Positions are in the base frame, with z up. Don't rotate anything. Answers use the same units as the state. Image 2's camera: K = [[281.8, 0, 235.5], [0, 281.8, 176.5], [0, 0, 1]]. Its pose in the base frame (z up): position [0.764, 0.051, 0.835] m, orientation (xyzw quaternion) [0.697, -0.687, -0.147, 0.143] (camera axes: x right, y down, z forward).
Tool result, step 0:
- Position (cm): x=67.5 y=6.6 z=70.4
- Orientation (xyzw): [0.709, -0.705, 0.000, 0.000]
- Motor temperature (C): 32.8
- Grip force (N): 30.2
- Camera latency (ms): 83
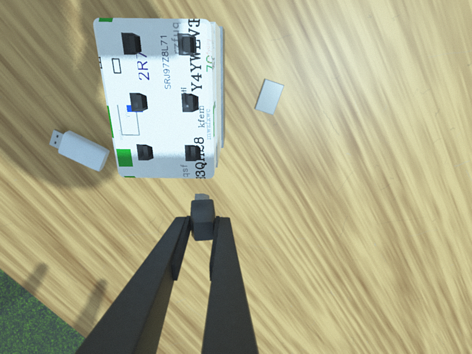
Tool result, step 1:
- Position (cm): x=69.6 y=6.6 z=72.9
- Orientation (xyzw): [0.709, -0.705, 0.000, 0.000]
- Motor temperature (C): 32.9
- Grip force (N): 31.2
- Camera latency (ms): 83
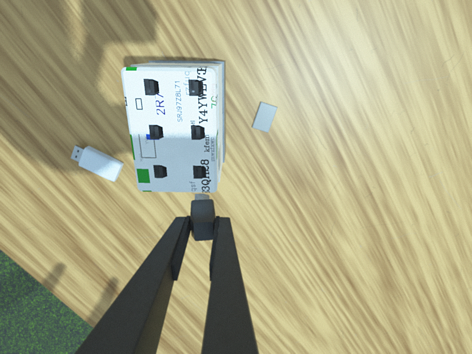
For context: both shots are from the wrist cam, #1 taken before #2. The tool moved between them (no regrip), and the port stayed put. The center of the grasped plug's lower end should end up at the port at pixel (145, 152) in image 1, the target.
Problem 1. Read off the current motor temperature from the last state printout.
32.9 C
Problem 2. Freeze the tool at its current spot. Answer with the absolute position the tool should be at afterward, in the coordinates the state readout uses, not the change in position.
x=69.6 y=6.6 z=72.9
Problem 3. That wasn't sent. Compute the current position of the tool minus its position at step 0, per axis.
x=2.1 y=0.0 z=2.5
